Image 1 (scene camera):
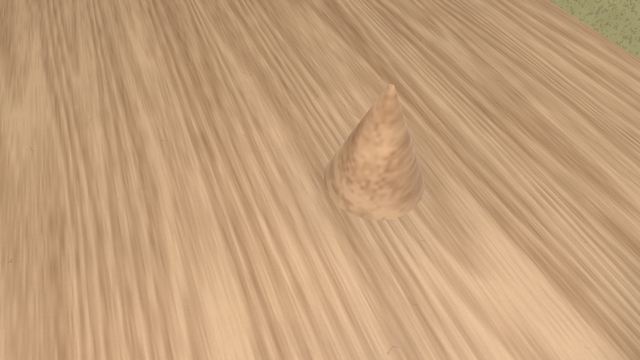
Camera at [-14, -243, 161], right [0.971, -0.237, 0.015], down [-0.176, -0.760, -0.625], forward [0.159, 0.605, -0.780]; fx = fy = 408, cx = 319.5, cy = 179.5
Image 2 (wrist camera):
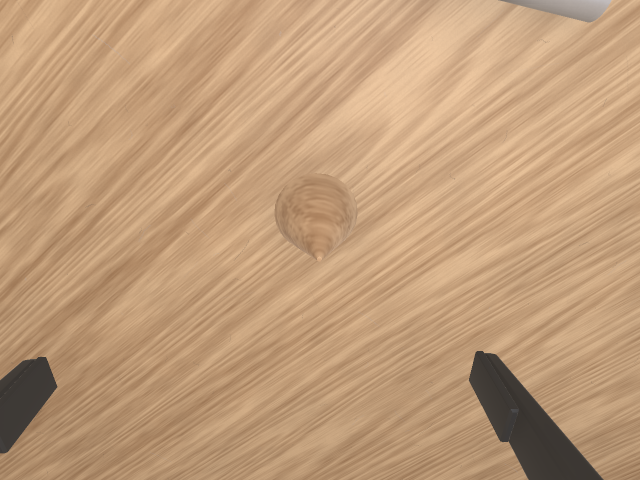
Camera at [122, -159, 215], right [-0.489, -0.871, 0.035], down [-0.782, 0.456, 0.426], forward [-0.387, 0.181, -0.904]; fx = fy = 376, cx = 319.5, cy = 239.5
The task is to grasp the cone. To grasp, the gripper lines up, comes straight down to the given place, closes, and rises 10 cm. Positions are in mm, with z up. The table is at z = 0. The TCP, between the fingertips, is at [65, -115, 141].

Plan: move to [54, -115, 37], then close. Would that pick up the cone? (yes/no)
yes

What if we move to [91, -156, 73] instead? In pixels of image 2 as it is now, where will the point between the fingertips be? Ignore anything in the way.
[339, 145]

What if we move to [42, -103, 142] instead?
[273, 440]

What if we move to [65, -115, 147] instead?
[264, 386]

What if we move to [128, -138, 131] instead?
[199, 89]

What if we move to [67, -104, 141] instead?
[225, 379]

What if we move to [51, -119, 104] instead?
[306, 314]

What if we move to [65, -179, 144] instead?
[510, 262]
